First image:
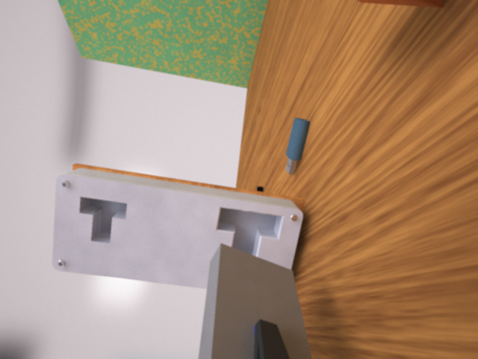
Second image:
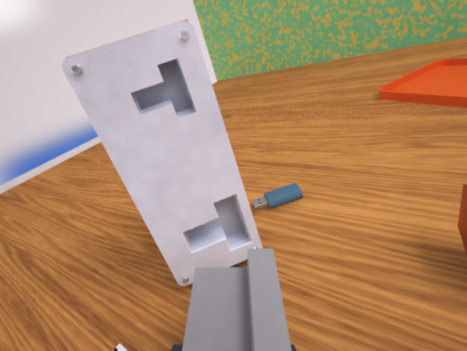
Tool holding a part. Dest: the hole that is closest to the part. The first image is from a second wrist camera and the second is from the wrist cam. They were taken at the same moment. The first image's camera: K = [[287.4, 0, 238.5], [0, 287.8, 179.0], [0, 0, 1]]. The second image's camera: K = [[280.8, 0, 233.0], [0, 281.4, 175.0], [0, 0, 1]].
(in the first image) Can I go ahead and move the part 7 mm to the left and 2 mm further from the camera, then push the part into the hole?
No. That move goes the wrong way. Swing the part's tail end 5° to the right and 15° nearer to the camera, pivoting on its tip. Turn it 16° anticlockwise, as seen from its tail end. Shift the part 7 mm to the right and 2 mm further from the camera. Then guide it straight in.
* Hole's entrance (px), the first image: (246, 241)
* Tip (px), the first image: (239, 283)
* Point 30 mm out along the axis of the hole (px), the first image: (251, 266)
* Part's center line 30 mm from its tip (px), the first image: (239, 349)
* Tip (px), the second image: (233, 277)
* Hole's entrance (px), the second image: (216, 231)
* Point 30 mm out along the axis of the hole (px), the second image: (228, 263)
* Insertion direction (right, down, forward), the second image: [-0.27, -0.38, 0.88]
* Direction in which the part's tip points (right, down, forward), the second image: [0.00, -0.46, 0.89]
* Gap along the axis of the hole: 47 mm
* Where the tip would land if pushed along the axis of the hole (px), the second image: (212, 222)
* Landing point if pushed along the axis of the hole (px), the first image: (235, 239)

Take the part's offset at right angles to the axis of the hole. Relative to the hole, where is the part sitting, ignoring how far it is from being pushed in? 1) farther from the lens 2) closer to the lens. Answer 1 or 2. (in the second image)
2

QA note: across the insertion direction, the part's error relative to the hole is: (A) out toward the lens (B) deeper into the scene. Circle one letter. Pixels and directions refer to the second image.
A

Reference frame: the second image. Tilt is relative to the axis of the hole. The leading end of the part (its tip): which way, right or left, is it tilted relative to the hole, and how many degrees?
Right, 16°

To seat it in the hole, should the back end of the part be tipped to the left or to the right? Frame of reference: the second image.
right
